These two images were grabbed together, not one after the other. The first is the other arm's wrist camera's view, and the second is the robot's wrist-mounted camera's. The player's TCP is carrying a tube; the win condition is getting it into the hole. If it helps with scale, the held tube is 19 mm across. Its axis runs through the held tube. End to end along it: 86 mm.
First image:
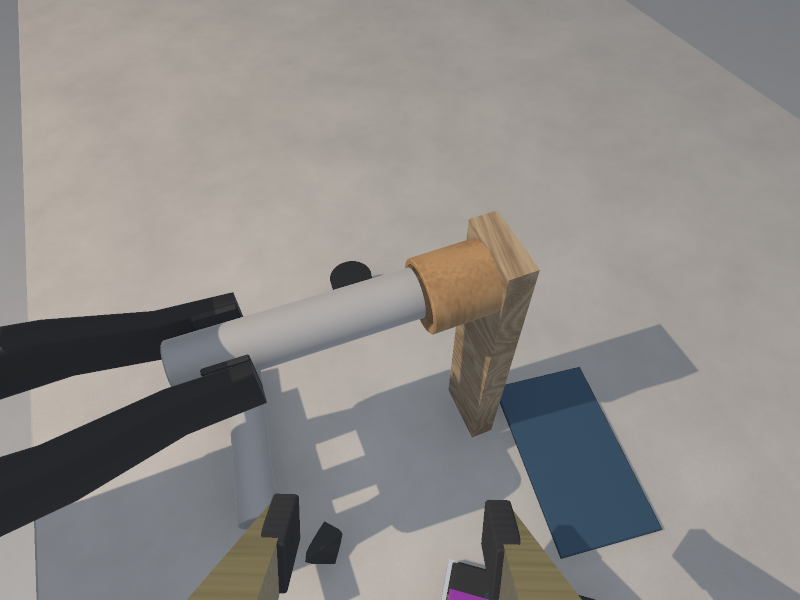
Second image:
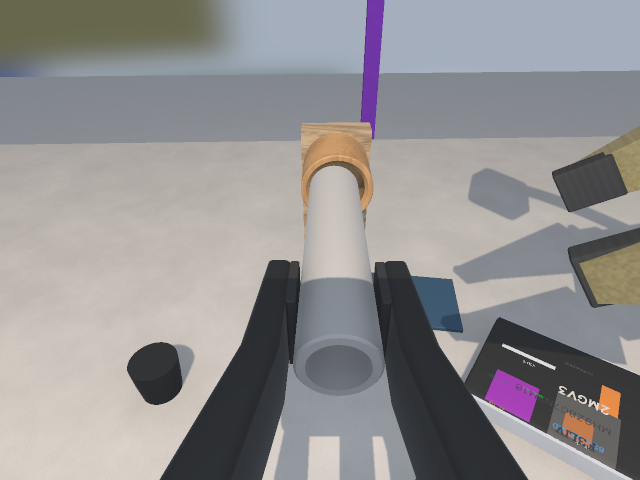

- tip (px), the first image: (415, 292)
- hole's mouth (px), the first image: (419, 296)
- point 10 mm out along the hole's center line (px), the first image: (393, 305)
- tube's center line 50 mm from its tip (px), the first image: (279, 334)
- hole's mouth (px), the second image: (337, 190)
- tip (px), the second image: (333, 188)
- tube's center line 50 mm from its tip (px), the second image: (335, 263)
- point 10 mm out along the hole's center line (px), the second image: (337, 202)
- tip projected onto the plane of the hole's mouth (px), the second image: (333, 187)
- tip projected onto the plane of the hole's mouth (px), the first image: (418, 292)

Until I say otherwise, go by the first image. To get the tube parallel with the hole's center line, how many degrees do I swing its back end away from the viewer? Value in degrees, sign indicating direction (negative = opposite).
1

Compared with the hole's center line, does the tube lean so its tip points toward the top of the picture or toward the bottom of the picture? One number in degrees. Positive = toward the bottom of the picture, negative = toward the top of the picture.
1

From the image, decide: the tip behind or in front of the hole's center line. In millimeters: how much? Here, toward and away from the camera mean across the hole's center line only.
in front, 0.3 mm

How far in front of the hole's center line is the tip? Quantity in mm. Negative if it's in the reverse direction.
0.3

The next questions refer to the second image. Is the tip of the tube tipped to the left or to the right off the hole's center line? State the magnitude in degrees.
0°
